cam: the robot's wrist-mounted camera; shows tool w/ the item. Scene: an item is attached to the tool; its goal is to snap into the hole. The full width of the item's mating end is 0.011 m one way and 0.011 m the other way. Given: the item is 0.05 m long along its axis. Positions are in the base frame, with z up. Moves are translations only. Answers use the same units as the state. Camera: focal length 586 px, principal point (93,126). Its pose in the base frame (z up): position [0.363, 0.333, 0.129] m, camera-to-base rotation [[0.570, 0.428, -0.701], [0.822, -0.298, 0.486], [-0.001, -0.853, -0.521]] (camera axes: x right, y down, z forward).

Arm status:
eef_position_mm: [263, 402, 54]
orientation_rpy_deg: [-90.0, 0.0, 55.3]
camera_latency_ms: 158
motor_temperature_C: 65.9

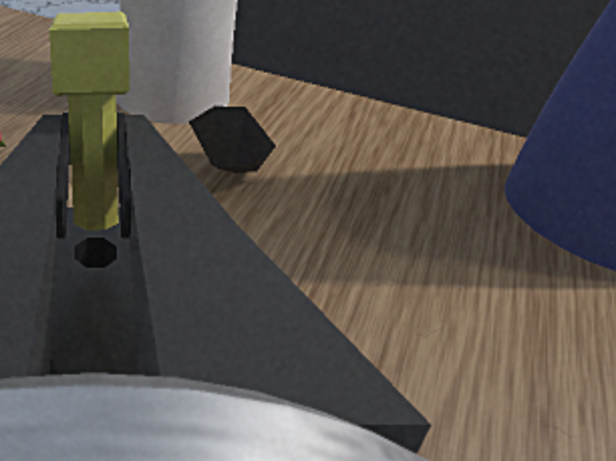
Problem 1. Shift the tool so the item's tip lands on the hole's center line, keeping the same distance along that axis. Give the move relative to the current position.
[-2, 1, 0]

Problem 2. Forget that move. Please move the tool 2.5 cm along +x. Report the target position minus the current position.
[25, 0, 0]
